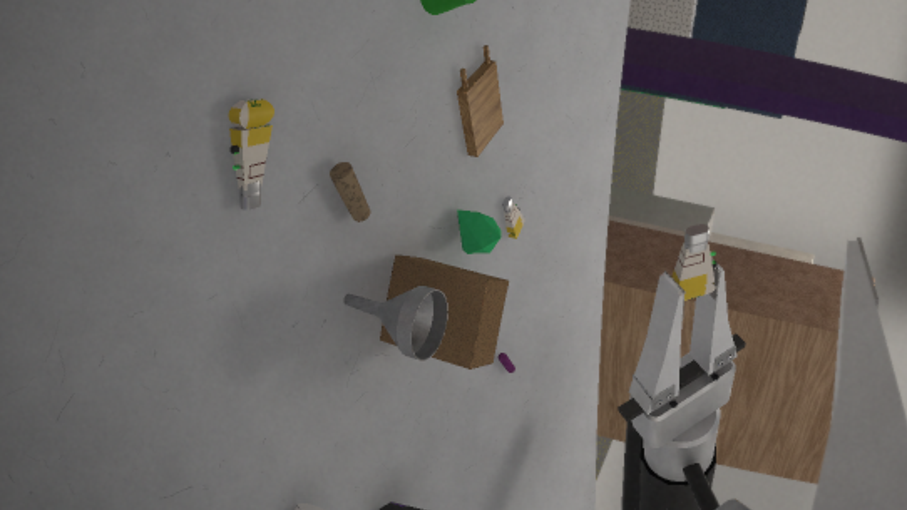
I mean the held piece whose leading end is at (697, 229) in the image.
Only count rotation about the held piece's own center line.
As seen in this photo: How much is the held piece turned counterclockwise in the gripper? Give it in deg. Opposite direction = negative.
-16

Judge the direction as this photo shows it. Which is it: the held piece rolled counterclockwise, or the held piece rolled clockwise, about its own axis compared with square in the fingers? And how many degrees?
16° clockwise
